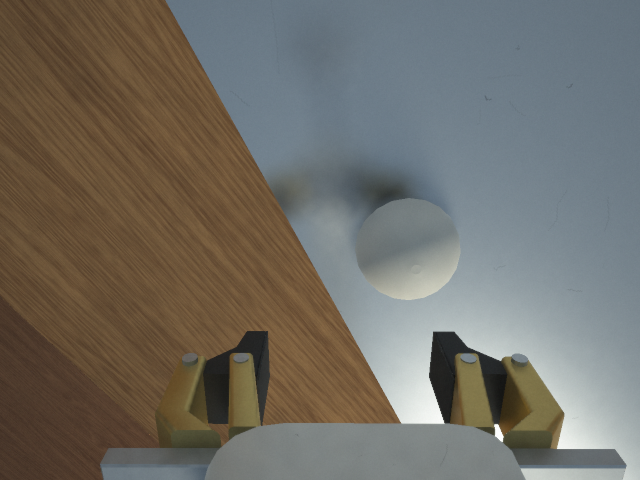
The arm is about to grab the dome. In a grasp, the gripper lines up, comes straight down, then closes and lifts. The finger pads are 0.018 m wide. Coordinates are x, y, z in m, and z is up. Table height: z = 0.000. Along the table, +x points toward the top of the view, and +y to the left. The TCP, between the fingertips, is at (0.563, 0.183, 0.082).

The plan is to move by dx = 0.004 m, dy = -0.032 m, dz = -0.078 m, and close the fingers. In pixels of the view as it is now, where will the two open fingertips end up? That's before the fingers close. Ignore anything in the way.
(350, 253) and (464, 254)

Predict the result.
It's held firmly, and lifts cleanly.

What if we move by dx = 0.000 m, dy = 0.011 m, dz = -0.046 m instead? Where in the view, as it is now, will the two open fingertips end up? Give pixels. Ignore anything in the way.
(254, 292) and (383, 292)

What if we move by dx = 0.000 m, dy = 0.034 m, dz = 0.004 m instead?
(165, 361) and (330, 361)

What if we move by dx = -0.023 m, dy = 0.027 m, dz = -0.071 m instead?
(229, 311) and (341, 311)

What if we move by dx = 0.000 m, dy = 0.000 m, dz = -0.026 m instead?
(275, 315) and (416, 315)

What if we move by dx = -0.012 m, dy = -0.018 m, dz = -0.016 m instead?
(322, 356) and (467, 356)

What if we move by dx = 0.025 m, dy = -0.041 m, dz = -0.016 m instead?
(388, 268) and (544, 268)

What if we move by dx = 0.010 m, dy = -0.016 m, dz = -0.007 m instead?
(315, 318) and (473, 318)

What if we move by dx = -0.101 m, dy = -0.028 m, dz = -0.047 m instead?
(341, 469) and (450, 469)
